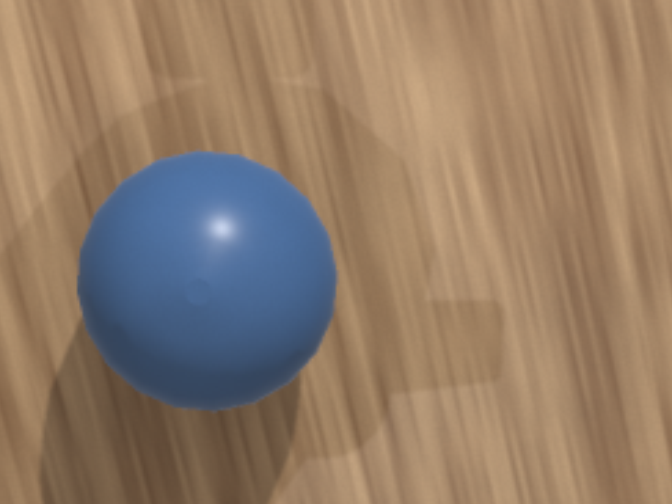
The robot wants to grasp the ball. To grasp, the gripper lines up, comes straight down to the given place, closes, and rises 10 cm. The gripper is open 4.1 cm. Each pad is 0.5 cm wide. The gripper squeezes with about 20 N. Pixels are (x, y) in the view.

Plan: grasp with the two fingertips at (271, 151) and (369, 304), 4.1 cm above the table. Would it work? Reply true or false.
false
